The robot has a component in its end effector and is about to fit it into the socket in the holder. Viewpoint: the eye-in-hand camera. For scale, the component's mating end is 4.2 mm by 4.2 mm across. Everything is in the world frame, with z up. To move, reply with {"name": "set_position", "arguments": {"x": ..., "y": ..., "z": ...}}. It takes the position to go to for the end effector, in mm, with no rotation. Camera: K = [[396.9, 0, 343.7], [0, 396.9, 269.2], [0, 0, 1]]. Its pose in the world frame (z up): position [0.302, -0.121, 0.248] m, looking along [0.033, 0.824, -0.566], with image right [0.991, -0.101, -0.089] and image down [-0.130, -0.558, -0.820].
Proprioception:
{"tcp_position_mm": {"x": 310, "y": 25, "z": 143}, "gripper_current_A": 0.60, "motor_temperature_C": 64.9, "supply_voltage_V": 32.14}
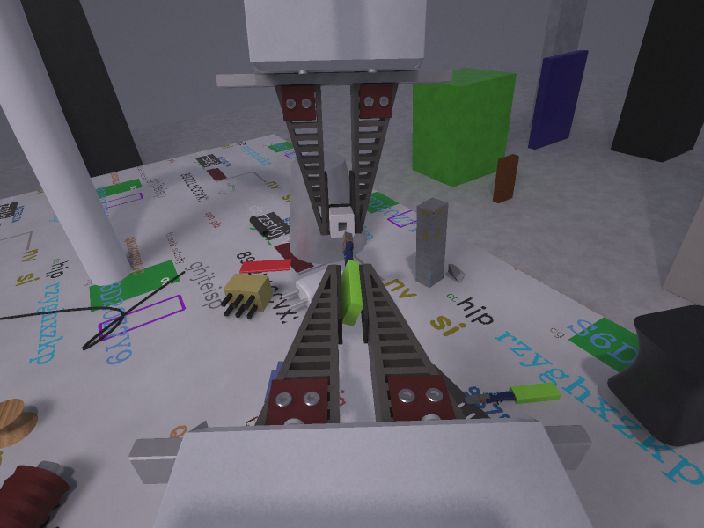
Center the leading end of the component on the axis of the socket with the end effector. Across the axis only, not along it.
{"name": "set_position", "arguments": {"x": 309, "y": 25, "z": 143}}

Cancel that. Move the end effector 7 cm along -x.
{"name": "set_position", "arguments": {"x": 240, "y": 25, "z": 143}}
